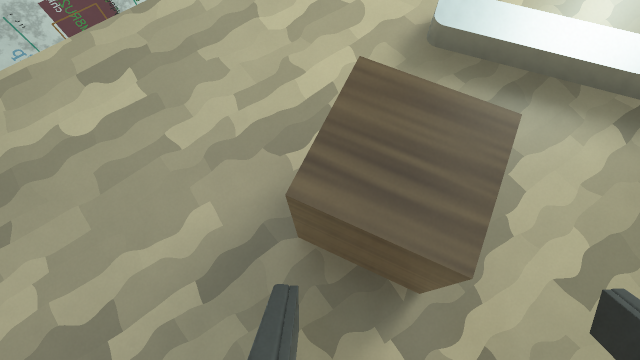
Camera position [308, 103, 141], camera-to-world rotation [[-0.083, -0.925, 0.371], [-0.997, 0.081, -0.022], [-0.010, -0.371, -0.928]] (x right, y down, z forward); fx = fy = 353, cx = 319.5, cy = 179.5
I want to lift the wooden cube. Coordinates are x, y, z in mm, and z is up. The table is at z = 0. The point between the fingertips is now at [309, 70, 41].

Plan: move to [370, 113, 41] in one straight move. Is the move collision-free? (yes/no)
no
